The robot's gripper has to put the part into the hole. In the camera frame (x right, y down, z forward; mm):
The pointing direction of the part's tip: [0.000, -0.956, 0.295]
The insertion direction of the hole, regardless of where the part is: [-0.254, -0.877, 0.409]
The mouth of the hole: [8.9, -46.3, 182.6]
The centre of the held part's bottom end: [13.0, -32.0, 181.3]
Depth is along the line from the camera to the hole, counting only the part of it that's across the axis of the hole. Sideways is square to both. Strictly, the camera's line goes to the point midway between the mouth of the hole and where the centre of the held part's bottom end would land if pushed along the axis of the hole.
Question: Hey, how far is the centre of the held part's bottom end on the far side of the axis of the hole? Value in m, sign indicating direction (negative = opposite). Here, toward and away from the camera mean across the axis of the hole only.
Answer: 0.005
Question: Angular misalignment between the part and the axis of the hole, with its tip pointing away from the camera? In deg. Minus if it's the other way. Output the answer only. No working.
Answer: -4
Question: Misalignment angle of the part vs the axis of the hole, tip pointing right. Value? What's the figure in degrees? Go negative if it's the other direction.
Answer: 16
